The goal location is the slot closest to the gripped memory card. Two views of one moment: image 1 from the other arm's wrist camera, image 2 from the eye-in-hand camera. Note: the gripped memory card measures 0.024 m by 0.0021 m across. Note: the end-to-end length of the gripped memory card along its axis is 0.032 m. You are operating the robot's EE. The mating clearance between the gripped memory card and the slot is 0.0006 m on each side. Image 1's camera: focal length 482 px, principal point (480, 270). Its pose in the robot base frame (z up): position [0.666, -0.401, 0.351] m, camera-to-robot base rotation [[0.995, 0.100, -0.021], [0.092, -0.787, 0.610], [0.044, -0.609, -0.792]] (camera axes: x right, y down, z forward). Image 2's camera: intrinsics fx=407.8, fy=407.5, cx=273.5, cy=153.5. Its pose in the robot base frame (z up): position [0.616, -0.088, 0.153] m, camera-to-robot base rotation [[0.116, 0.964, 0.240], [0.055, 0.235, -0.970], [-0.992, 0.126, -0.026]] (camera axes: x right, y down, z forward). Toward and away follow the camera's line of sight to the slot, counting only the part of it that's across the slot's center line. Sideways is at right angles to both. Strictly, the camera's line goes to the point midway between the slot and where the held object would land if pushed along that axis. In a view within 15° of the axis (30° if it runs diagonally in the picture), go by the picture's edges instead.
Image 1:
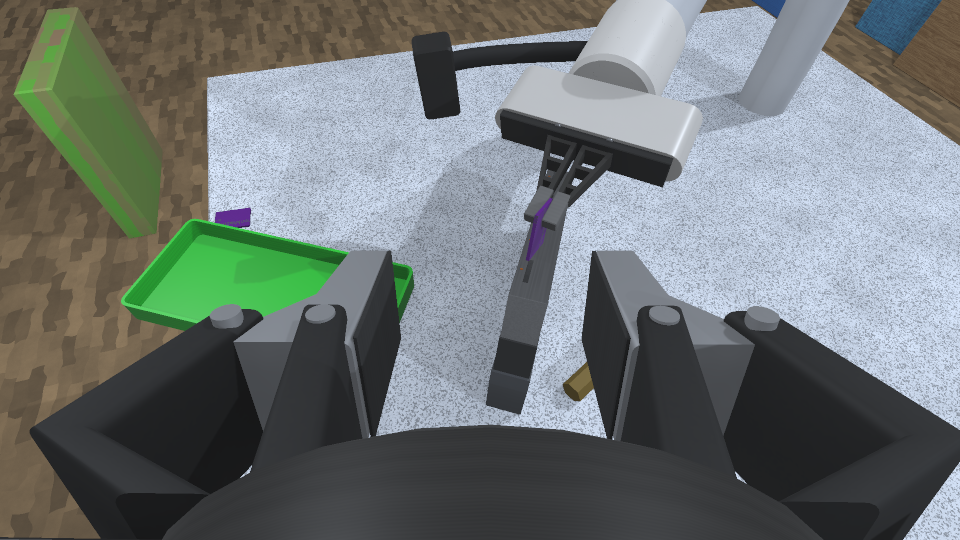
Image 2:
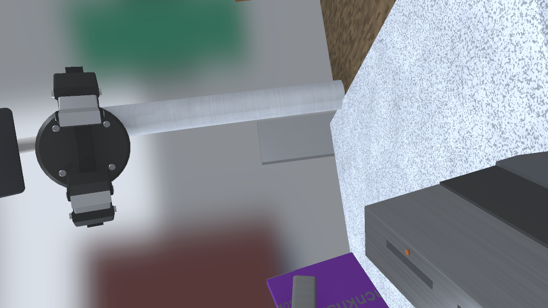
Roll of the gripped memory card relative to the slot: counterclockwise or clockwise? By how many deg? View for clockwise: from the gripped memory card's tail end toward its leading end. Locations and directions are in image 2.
13.5° clockwise
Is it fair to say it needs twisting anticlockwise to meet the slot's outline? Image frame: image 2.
Yes
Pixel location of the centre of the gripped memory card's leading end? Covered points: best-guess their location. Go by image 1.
(534, 251)
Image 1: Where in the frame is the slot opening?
(528, 270)
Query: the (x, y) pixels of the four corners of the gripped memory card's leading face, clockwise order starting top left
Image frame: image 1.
(540, 241), (543, 242), (528, 261), (525, 260)
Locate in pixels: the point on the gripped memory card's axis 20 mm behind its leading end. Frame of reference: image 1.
(540, 224)
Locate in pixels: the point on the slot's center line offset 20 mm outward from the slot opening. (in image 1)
(533, 245)
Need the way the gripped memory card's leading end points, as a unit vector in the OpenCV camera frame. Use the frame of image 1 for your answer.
[-0.10, 0.79, 0.61]
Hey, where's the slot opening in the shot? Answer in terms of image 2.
(407, 262)
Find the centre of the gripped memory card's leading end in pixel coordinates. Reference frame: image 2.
(369, 280)
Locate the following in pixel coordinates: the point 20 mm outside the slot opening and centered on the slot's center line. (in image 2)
(355, 280)
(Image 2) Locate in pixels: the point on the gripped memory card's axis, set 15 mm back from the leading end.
(328, 294)
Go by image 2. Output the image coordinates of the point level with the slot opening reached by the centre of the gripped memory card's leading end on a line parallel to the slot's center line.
(408, 266)
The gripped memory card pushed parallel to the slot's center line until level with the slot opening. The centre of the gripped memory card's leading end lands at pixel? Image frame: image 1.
(530, 270)
